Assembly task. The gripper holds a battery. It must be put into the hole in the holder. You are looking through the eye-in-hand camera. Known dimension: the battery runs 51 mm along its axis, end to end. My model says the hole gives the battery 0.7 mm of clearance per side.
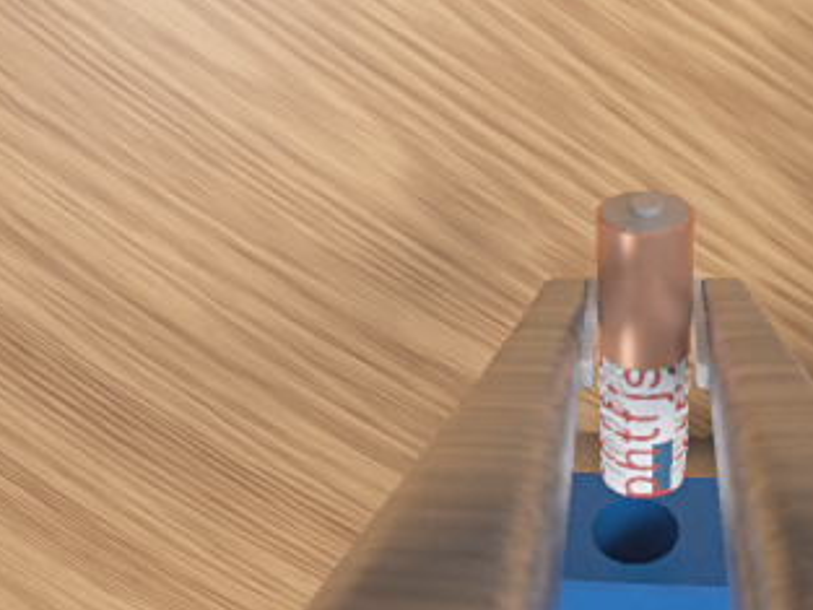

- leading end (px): [643, 470]
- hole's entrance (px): [635, 530]
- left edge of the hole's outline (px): [591, 530]
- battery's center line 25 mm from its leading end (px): [644, 352]
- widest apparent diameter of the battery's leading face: 84 px
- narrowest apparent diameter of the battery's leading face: 55 px
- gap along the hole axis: 14.3 mm
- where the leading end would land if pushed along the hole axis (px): [643, 522]
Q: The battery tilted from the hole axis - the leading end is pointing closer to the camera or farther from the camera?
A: closer
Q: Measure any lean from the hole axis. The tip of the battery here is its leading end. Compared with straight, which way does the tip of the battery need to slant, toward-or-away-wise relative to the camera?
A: Away from the camera
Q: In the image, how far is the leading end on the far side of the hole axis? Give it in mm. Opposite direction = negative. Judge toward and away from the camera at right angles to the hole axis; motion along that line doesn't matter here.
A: +1.9
